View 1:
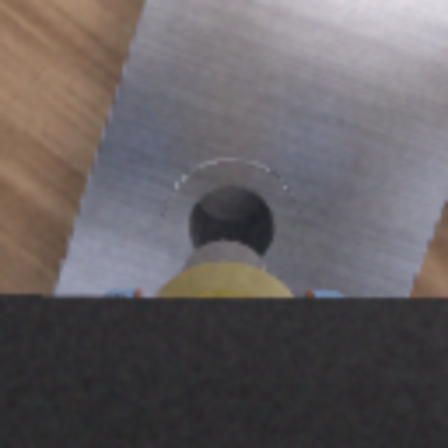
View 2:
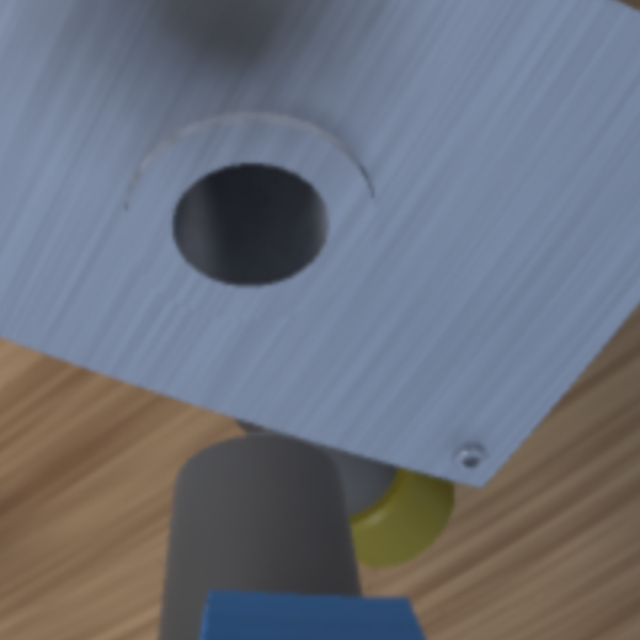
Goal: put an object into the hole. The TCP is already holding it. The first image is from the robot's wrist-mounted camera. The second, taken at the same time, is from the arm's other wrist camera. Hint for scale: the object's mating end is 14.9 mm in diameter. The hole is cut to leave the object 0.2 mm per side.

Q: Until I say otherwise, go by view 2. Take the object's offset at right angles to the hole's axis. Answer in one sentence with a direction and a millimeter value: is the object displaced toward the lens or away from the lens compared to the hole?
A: It is displaced 1.2 mm away from the lens.

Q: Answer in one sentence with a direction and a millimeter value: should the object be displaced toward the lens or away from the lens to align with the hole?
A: It should be displaced 1.2 mm toward the lens.
